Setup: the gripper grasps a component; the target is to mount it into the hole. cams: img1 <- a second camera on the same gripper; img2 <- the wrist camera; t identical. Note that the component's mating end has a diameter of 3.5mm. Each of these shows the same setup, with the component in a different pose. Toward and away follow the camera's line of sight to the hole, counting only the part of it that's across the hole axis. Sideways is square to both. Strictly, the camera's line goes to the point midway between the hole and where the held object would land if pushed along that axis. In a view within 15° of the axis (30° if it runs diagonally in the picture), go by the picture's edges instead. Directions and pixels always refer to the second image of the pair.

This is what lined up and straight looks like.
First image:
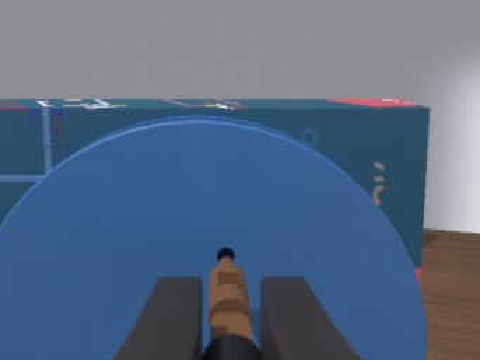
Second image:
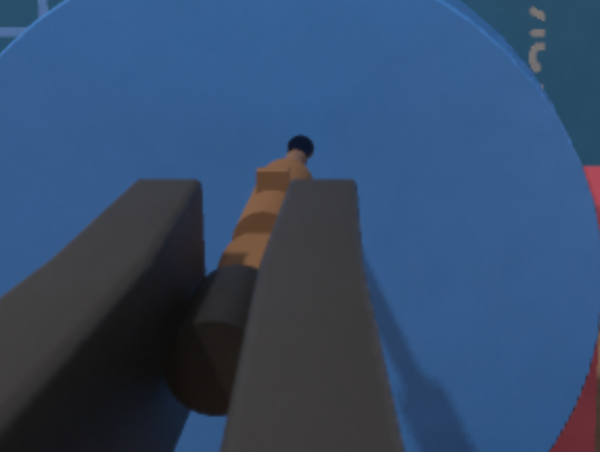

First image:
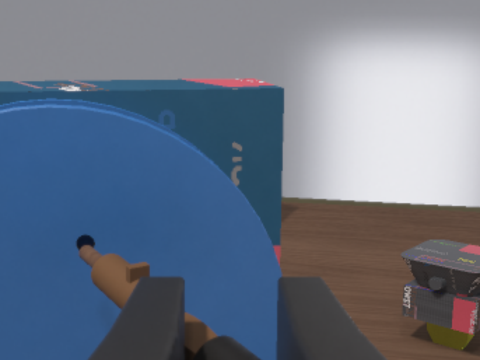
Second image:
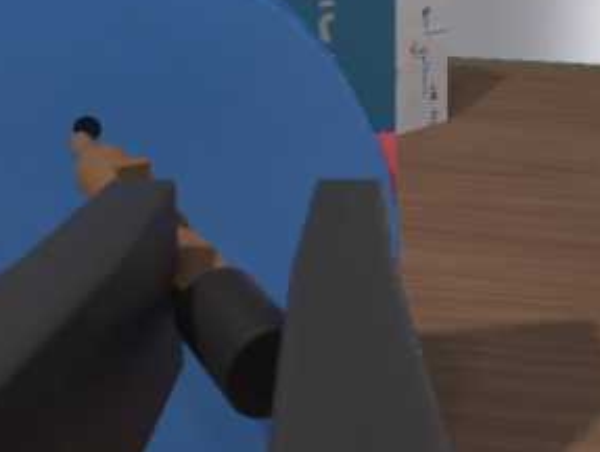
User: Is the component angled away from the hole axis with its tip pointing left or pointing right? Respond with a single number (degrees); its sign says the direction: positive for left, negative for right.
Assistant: +21

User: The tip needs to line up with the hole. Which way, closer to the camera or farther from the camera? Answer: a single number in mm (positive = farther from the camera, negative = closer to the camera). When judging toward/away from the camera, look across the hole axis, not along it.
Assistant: +1.0

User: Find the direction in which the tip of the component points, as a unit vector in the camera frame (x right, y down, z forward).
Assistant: [-0.51, -0.27, 0.82]

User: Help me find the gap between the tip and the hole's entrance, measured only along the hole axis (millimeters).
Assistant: 10.5 mm

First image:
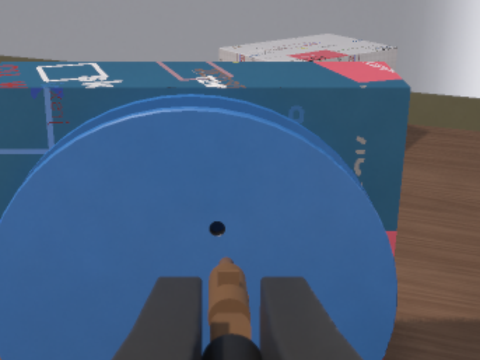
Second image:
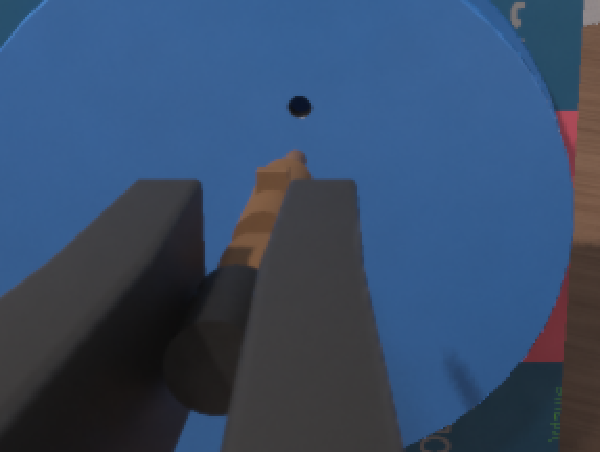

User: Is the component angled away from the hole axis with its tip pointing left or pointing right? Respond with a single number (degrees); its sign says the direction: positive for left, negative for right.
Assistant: -3

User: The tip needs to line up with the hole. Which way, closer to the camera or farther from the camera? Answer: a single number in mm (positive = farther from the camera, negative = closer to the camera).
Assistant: +2.6

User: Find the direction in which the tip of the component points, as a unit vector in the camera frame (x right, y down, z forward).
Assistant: [0.00, -0.20, 0.98]

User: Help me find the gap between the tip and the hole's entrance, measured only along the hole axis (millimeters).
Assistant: 25.5 mm

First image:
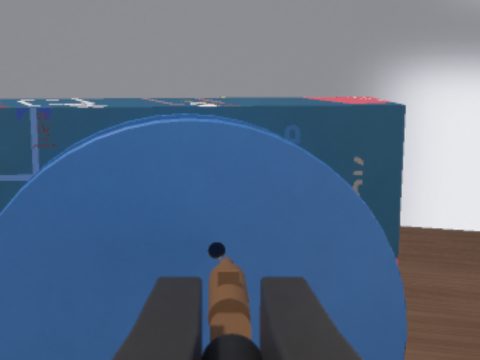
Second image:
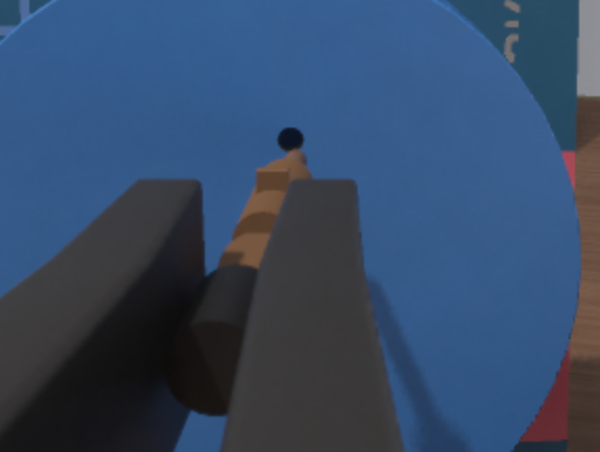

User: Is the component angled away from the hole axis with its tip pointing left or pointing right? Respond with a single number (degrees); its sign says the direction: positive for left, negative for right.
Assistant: -5

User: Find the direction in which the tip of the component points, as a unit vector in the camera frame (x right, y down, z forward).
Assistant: [0.00, -0.20, 0.98]

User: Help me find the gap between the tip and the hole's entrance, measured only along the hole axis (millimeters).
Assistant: 12.1 mm

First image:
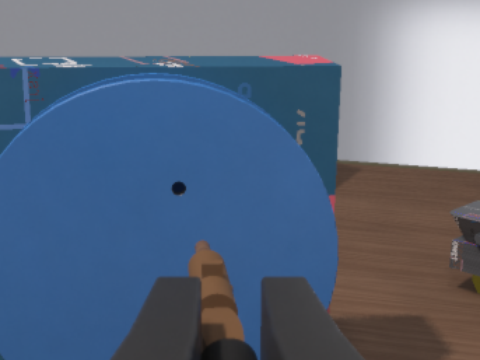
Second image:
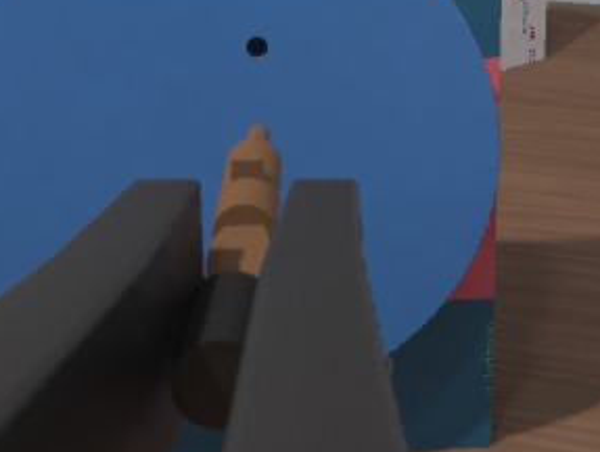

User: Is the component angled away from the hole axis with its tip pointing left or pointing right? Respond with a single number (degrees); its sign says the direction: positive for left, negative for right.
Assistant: 0

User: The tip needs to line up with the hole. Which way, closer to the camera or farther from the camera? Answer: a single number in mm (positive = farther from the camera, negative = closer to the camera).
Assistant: +1.2

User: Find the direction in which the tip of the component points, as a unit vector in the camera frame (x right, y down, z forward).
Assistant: [-0.09, -0.28, 0.96]

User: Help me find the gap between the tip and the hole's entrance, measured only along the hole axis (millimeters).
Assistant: 54.6 mm

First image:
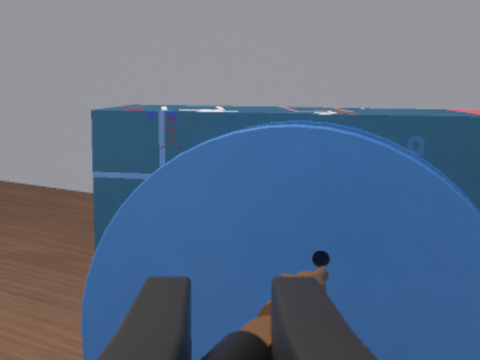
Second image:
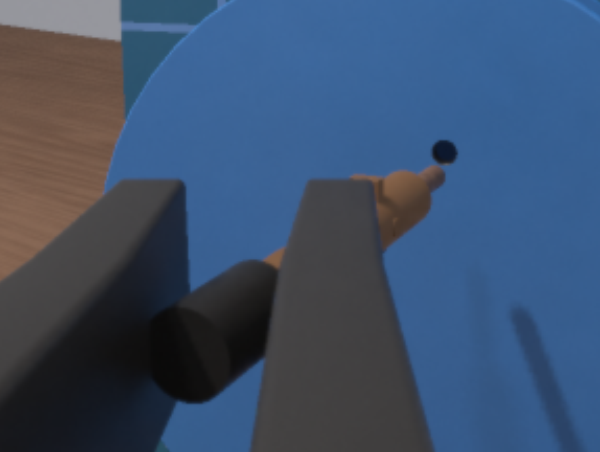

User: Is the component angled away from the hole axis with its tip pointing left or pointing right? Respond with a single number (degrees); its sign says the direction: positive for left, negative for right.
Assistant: -7

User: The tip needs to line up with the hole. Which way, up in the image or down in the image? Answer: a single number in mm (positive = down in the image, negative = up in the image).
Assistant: -0.6

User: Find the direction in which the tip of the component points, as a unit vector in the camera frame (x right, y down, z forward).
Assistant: [0.35, -0.15, 0.92]

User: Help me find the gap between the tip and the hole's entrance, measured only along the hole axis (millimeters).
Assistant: 12.2 mm
